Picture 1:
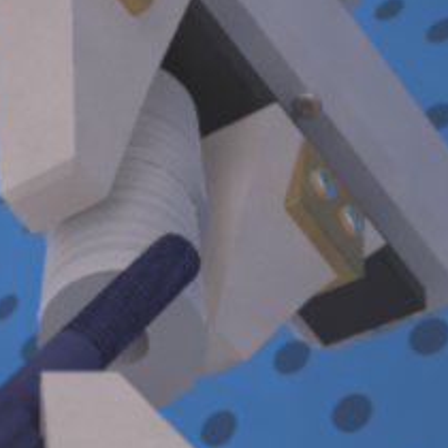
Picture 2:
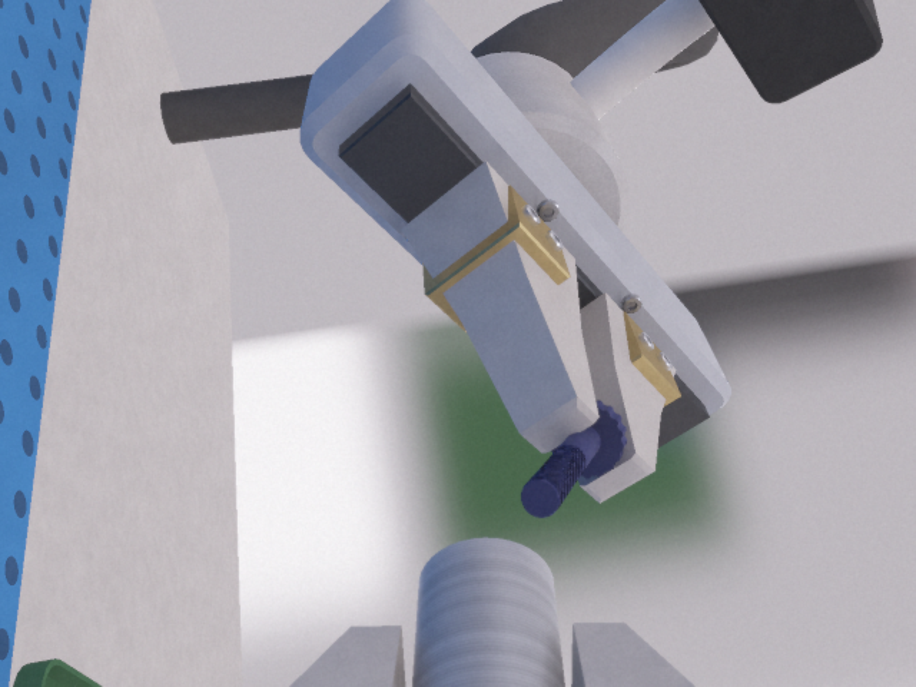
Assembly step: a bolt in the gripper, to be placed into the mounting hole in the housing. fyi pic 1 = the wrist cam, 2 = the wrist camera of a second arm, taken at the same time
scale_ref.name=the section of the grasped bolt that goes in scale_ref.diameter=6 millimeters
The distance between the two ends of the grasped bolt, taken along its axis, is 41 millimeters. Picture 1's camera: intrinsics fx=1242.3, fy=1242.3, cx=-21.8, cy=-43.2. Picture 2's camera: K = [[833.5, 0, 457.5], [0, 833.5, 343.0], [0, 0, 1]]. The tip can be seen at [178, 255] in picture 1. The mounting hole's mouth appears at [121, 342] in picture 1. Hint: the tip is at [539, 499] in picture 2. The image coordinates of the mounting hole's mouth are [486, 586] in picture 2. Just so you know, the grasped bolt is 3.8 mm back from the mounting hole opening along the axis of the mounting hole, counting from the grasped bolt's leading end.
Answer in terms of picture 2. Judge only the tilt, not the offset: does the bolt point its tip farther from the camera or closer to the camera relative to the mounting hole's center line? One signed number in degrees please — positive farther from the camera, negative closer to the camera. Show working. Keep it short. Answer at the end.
Tip at [539, 499]
30 mm back along its center line: [578, 449]
If it were straight, that would be at [527, 382]
The difference has a component of 55.8 px farther from the camera
At about 4.53 px/mm, that's 55.8 / 4.53 = 12.3 mm
Its rear end leans asin(12.3 / 30) = 24° that way, so its tip points closer to the camera
Final answer: -24
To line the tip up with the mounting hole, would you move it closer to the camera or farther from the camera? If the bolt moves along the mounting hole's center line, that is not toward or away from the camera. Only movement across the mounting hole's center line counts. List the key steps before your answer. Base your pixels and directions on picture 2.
Picture 2: tip at [539, 499], mounting hole at [486, 586]
Picture 1: tip at [178, 255], mounting hole at [121, 342]
Let g be the gap along the axis, d the offset away from picture 2's camera, and s the offset to the right in picture 2
s ≈ 8.7 mm
In picture 2 it looks 12.1 mm out along the axis: 0.74 g - 0.67 d + 0.03 s = 12.1
In picture 1 it looks -9.6 mm out along the axis: 0.6 g + 0.45 d - 0.66 s = -9.6
Solving: g = 3.7 mm, d = -13.5 mm
Final answer: farther
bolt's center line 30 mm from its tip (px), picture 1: [27, 404]
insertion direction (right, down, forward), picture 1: [0.12, -0.34, 0.93]
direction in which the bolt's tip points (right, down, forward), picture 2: [-0.32, 0.12, -0.94]
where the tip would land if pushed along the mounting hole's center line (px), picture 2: [541, 517]
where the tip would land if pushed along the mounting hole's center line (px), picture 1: [177, 237]
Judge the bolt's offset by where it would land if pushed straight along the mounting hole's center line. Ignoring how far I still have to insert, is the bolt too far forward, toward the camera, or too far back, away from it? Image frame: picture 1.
It's too far forward.
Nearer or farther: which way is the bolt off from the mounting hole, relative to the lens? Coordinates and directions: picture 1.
Nearer
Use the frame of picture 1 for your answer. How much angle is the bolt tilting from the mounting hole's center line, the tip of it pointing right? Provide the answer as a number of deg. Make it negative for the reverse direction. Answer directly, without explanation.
30
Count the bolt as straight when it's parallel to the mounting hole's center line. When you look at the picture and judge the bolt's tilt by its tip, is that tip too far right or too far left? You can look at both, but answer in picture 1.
The tip is too far right.
